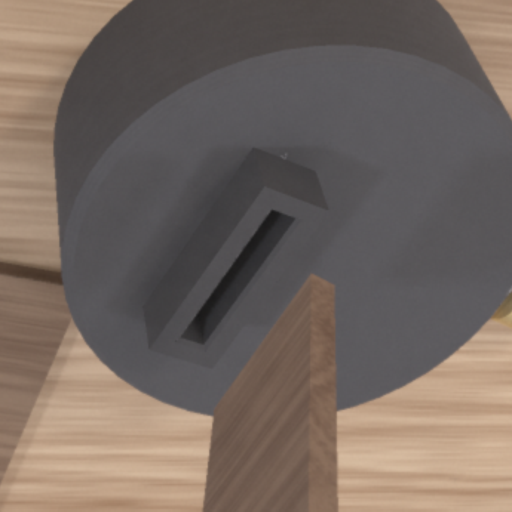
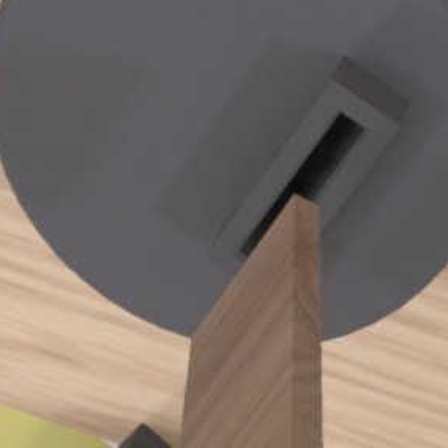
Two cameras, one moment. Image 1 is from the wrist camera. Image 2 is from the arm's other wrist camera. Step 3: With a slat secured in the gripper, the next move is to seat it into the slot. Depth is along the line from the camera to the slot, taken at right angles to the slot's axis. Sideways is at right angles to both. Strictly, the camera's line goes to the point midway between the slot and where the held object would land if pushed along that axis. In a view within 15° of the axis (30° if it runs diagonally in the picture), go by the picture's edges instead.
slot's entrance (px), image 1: (237, 281)
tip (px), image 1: (272, 347)
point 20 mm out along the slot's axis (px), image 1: (258, 371)
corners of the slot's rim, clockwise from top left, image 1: (272, 211), (296, 220), (204, 347), (180, 340)
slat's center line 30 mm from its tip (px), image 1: (264, 492)
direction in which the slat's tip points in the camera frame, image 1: [0.00, -0.42, 0.91]
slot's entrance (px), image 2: (299, 193)
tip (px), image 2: (253, 272)
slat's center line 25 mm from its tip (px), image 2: (246, 397)
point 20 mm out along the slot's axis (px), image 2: (269, 255)
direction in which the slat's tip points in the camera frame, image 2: [0.00, -0.42, 0.91]
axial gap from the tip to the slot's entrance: 19.0 mm
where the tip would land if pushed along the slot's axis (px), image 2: (283, 213)
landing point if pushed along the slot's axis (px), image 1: (251, 263)
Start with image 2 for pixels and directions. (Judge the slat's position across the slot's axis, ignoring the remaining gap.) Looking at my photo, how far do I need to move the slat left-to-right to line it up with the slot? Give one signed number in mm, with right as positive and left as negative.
+0.8 mm
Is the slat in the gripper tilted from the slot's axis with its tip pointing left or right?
left
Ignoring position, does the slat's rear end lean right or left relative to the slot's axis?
right
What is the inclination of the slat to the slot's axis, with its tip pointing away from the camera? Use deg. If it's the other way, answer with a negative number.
-3
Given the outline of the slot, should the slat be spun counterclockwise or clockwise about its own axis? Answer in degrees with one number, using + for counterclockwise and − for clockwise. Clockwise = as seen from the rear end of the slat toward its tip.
-1
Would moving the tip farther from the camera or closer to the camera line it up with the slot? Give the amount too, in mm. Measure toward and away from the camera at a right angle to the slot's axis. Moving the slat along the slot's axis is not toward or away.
closer, 4.2 mm
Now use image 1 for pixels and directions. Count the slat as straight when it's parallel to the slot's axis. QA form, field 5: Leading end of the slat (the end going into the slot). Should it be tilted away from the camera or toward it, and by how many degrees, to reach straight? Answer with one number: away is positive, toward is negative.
-10°
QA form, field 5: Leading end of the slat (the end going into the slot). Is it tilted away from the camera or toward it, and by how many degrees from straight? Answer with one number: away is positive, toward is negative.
10°
